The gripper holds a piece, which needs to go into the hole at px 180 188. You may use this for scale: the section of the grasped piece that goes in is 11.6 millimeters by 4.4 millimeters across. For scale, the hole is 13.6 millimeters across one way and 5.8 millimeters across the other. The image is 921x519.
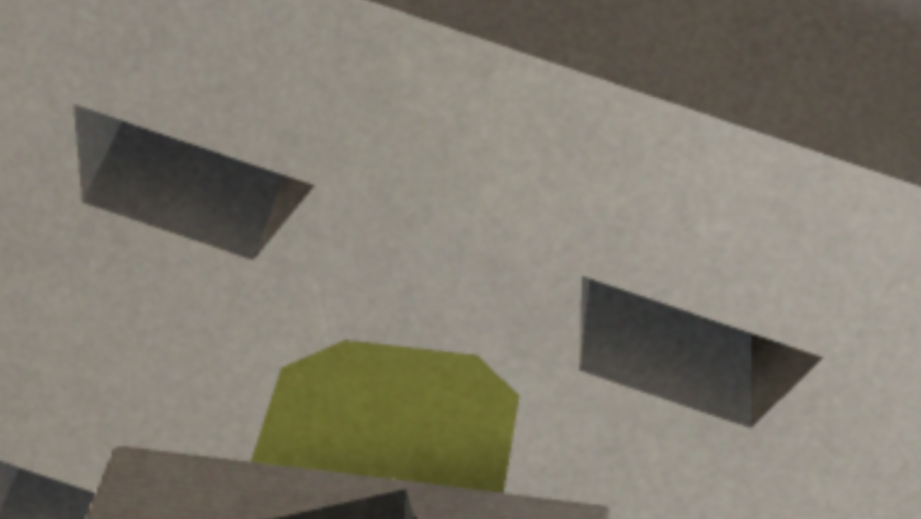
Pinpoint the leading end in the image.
(409, 367)
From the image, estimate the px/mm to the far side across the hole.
15.7
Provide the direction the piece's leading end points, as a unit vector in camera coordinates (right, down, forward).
[0.16, -0.46, 0.87]
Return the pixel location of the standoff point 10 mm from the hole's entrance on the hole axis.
(138, 287)
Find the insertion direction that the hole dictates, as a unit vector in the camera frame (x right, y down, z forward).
[0.16, -0.46, 0.88]
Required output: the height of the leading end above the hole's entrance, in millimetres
9.3 mm
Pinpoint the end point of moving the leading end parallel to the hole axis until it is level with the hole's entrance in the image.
(432, 270)
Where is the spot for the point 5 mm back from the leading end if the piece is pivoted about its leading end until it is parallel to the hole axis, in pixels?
(396, 426)
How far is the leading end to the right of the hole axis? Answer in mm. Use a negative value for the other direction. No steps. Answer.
+14.2
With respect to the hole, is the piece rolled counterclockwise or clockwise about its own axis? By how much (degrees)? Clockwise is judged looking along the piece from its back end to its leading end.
Counterclockwise, 15 degrees
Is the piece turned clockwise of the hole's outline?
No.
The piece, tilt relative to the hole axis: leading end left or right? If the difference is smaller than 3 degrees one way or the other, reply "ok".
ok
